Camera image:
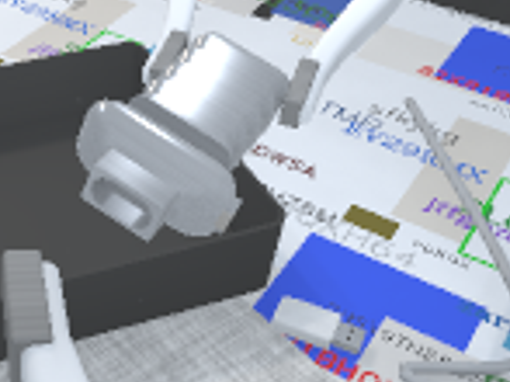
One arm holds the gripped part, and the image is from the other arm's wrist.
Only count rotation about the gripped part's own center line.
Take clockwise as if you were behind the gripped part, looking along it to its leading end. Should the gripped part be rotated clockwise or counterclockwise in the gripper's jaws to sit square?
clockwise

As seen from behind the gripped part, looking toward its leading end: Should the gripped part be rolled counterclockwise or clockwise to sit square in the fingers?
clockwise

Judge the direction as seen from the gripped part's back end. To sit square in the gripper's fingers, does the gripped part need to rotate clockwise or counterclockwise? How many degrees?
15 degrees clockwise

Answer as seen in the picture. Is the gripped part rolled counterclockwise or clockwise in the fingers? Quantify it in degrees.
15 degrees clockwise
